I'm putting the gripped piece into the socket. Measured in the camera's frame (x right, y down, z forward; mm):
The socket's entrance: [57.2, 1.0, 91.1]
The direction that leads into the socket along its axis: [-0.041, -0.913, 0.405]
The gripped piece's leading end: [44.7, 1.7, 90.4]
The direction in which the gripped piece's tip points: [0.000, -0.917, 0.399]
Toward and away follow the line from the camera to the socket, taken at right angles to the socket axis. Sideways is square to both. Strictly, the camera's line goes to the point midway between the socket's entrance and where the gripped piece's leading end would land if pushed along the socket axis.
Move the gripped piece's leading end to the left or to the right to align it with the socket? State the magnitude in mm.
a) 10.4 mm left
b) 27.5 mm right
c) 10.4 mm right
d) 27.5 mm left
c
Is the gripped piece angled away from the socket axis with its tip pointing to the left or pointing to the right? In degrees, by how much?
Right, 2 deg
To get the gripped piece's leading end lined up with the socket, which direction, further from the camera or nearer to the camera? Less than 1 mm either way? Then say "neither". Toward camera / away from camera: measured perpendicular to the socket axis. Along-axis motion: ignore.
Further
